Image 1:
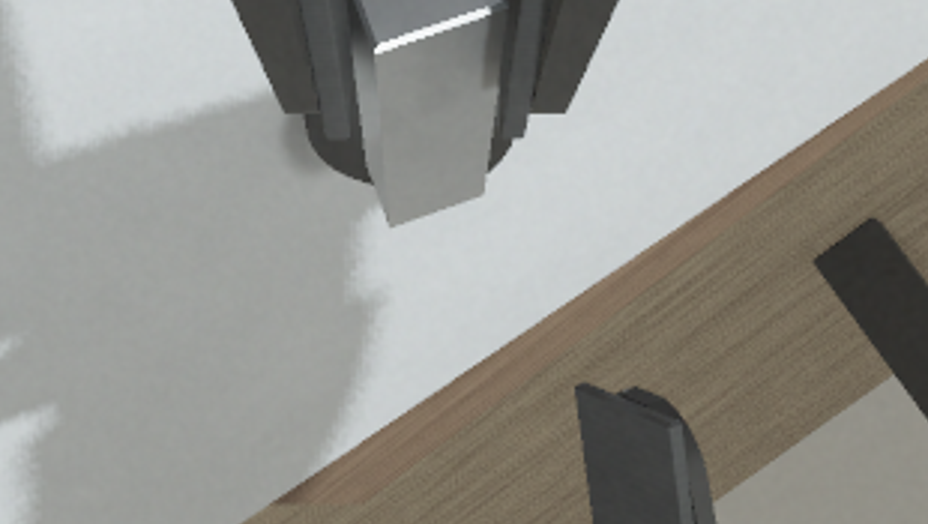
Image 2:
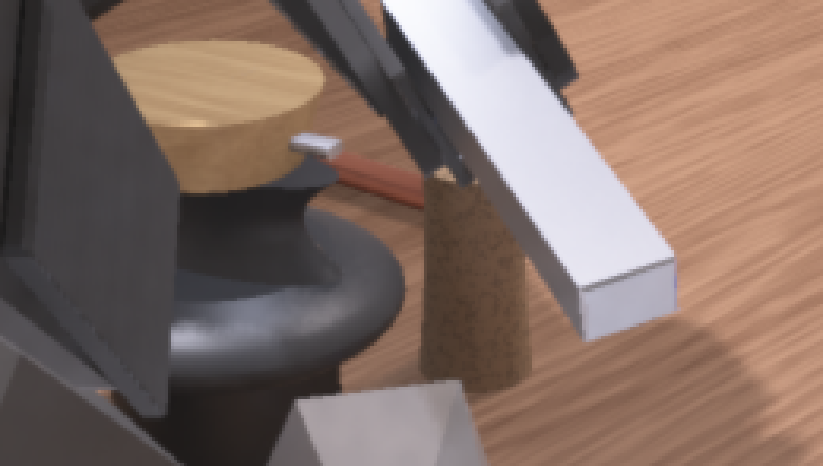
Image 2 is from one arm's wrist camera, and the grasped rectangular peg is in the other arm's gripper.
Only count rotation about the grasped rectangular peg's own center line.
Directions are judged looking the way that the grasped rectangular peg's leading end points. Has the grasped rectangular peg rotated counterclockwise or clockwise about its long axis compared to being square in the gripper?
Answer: Counterclockwise
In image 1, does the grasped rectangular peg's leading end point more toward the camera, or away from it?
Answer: Away
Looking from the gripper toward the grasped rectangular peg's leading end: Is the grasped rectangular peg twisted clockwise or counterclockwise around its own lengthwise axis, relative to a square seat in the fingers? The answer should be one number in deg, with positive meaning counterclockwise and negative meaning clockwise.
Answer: 20
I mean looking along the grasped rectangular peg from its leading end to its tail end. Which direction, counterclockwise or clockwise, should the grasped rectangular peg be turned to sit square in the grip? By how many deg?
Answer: 20 degrees counterclockwise
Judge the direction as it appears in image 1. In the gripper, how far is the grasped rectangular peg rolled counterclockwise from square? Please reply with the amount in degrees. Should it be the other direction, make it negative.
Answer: 20
